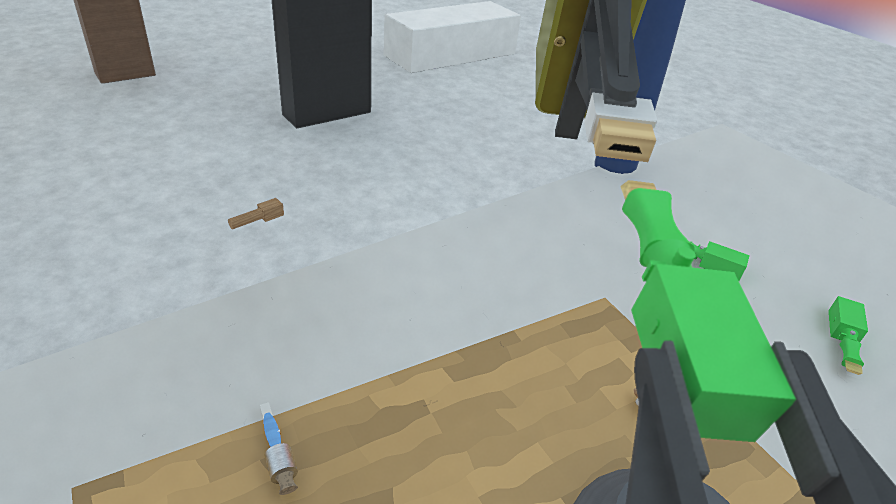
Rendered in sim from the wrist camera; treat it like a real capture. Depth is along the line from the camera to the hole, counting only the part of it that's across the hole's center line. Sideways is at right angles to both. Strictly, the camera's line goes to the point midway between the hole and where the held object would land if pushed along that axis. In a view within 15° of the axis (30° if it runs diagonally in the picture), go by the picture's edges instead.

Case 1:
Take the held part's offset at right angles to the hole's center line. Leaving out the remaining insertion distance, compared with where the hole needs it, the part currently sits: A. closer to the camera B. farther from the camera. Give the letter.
A
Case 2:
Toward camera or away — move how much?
1 mm away from the camera.
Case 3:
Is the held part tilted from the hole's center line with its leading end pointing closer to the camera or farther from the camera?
closer
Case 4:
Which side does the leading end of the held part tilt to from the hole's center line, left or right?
left
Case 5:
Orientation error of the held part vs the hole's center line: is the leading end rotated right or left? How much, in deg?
left, 5 deg
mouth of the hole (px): [625, 148]
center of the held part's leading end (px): [639, 184]
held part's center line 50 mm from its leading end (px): [690, 316]
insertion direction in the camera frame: [0.09, -0.68, 0.73]
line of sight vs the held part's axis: 40 deg
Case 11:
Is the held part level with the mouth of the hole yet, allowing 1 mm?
no
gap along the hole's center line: 21 mm
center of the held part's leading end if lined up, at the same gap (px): [634, 188]
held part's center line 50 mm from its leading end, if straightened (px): [670, 315]
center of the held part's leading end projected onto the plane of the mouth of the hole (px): [629, 144]
